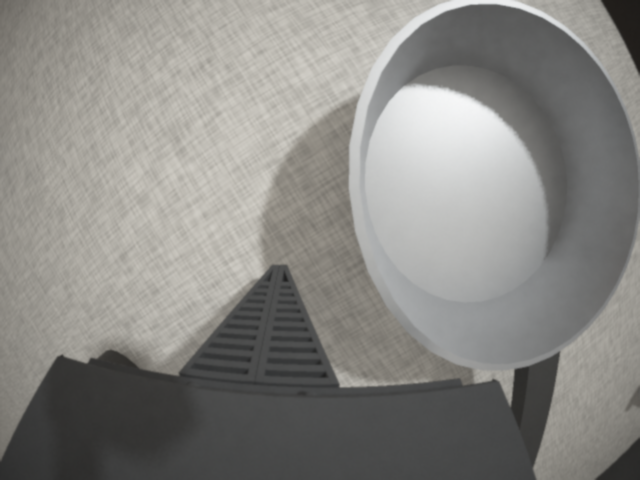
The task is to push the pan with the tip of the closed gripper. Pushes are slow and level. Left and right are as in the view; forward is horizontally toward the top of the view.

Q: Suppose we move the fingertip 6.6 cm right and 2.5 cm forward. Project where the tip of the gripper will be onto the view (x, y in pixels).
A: (416, 226)

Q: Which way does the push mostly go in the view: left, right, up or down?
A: right

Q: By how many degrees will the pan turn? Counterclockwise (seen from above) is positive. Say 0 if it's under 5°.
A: 0

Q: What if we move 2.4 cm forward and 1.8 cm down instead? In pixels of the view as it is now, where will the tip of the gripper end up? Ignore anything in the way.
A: (283, 223)

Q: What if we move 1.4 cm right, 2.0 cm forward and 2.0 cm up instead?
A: (306, 243)

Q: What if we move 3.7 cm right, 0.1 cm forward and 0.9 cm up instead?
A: (358, 281)

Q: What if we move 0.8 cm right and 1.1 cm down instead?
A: (298, 270)
